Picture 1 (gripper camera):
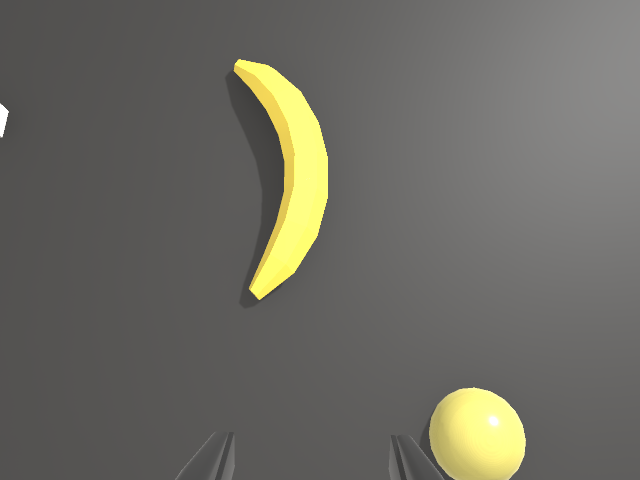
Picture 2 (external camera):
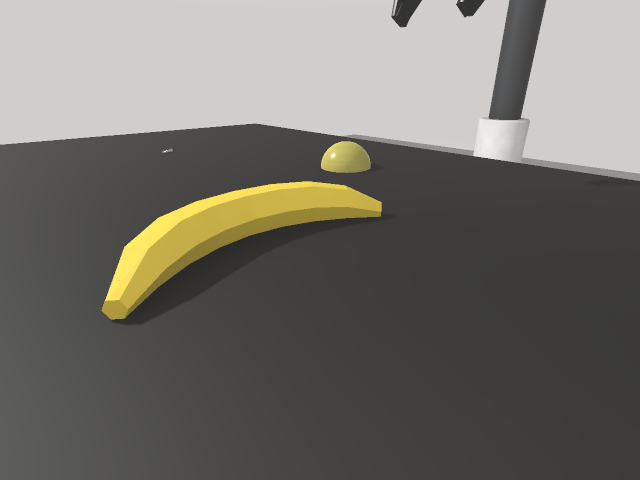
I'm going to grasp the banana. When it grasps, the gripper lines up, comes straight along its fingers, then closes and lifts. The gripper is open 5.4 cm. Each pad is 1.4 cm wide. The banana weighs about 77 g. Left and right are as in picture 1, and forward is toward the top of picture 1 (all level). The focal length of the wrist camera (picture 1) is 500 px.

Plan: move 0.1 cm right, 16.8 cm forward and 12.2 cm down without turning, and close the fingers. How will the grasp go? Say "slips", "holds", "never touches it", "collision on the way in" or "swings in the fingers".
holds

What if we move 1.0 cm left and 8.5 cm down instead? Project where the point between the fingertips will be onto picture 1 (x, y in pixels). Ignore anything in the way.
(293, 433)

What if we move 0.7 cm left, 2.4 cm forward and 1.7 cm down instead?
(294, 379)

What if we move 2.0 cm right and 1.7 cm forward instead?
(368, 398)

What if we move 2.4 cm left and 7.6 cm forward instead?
(253, 240)
